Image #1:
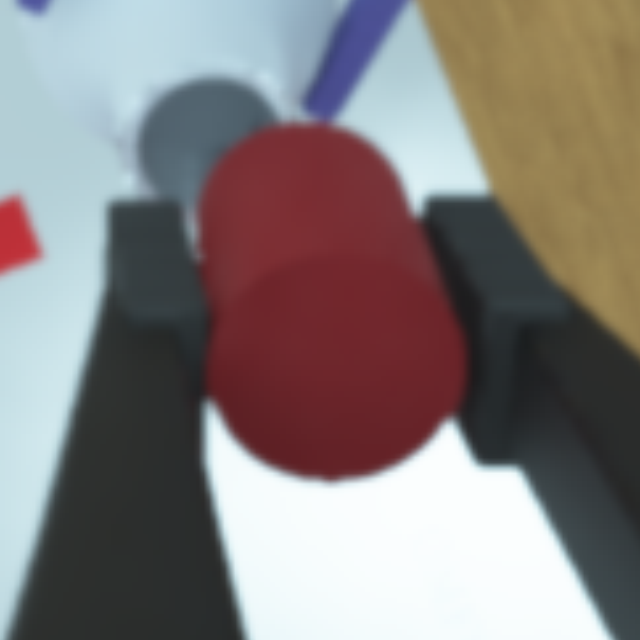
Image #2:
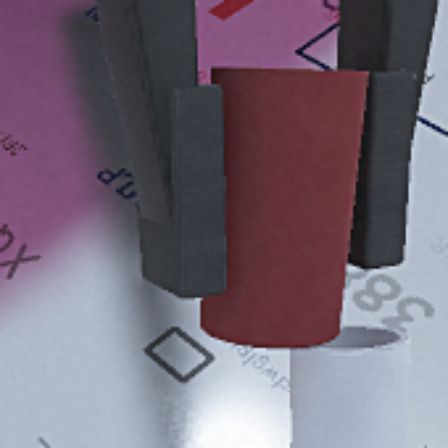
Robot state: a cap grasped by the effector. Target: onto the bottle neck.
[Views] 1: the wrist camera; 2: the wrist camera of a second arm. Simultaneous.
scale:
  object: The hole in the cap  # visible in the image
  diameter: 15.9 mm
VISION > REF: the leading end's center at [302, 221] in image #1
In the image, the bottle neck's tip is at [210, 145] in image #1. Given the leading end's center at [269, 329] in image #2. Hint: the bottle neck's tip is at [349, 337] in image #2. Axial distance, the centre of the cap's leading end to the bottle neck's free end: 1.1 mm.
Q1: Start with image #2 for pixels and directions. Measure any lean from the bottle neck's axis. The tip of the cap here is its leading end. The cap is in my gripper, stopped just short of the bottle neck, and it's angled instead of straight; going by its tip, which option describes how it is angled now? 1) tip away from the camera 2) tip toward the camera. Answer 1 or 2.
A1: 1
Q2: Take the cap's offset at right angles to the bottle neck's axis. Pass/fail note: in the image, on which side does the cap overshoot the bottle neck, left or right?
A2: Left
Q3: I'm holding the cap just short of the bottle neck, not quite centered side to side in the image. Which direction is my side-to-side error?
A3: Leftward.
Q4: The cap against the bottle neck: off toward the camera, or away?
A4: away
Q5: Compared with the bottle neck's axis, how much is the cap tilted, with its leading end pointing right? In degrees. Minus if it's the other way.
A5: -6
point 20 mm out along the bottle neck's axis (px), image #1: [232, 249]
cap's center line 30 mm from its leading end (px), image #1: [333, 363]
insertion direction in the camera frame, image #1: [0.03, -0.47, 0.88]
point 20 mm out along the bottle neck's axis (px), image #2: [351, 175]
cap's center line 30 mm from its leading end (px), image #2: [287, 83]
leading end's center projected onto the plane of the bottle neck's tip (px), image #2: [269, 337]
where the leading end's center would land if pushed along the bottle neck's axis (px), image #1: [300, 216]
